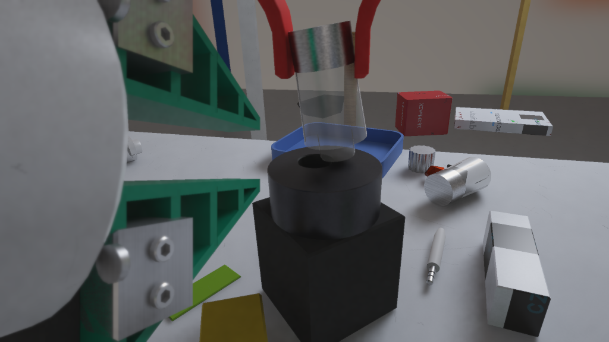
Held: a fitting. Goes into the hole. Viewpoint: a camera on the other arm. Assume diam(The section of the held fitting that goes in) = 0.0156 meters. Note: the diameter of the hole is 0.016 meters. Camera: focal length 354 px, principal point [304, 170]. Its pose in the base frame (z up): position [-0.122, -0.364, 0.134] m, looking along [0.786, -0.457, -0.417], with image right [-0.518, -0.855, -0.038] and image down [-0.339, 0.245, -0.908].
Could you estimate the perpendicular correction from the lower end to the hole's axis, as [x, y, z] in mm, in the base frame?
[5.5, 8.9, 0.0]
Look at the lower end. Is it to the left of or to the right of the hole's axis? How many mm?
10.5 mm right
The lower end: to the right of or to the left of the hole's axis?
Right
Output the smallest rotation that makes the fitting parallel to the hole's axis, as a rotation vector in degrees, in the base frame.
[5, -6, 0]
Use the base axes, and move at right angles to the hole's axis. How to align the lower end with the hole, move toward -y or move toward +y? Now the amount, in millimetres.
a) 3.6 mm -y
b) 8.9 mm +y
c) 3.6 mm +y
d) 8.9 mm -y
b
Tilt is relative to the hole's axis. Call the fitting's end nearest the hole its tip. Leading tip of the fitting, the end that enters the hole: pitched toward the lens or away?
Toward the lens
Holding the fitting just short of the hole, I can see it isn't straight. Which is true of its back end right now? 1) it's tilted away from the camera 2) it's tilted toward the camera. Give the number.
1
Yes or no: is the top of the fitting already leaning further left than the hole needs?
yes
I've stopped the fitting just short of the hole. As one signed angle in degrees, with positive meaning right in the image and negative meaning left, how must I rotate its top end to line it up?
8°
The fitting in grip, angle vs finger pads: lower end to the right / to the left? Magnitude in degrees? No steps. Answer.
8° right
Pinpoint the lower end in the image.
[338, 155]
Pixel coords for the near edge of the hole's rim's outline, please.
[314, 167]
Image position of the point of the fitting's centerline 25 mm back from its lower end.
[330, 101]
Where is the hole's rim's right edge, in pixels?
[332, 160]
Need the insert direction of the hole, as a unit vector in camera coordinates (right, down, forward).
[0.04, 0.91, 0.42]
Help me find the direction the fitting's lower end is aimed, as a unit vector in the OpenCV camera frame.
[0.17, 0.91, 0.37]
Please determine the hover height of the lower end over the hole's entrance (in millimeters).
2.1
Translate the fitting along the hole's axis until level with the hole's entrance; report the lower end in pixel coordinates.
[338, 159]
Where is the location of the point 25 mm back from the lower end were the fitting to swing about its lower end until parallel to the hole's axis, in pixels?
[338, 101]
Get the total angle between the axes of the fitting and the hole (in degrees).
8
